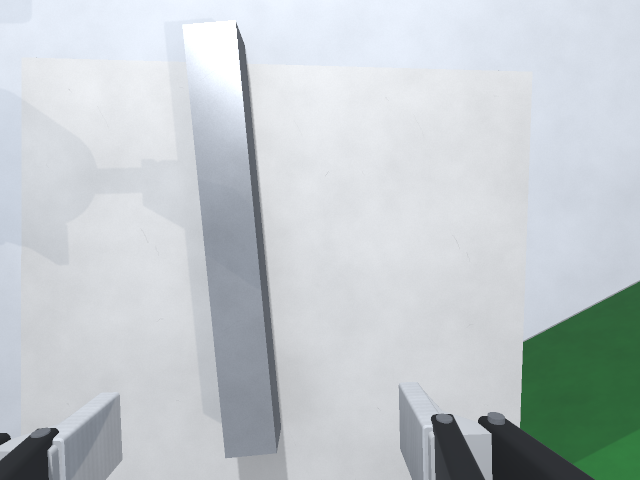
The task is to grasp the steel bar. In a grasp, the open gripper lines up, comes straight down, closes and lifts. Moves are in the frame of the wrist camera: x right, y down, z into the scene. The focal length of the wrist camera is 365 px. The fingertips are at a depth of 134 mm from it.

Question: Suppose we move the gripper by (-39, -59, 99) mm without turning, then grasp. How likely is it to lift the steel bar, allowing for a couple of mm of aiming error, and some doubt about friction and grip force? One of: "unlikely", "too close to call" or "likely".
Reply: too close to call

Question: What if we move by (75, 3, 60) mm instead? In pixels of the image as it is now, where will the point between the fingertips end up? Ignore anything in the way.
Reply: (420, 370)

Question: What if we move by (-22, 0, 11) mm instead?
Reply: (210, 407)

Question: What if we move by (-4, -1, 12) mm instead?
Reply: (255, 404)

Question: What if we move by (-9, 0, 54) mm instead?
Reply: (260, 369)
